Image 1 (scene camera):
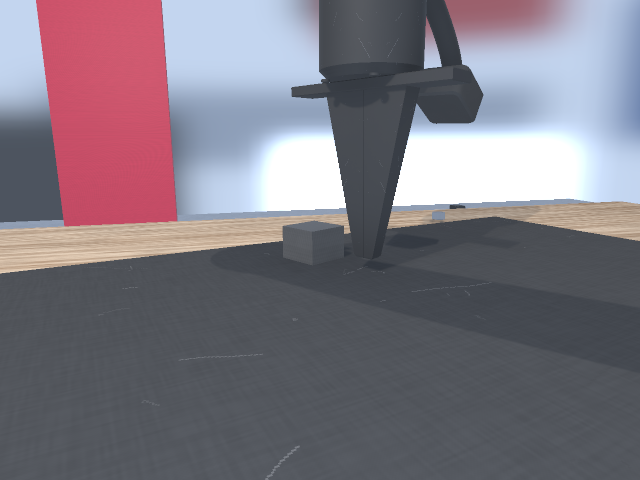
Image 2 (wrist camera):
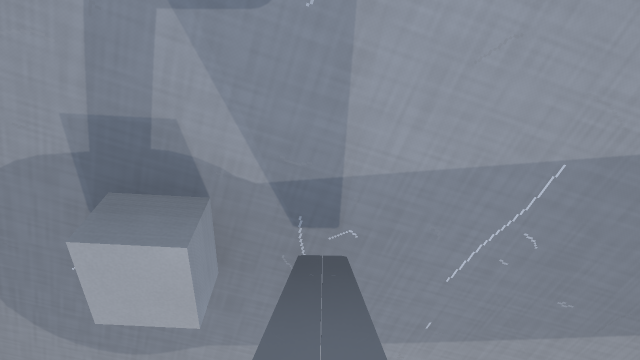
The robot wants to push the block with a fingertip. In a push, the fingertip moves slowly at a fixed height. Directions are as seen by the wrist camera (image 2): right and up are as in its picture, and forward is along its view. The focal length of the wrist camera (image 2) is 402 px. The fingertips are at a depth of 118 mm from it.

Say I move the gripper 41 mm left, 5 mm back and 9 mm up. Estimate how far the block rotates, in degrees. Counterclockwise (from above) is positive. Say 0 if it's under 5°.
18

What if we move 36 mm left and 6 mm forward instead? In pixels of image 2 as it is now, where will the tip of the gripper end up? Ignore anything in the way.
(206, 259)
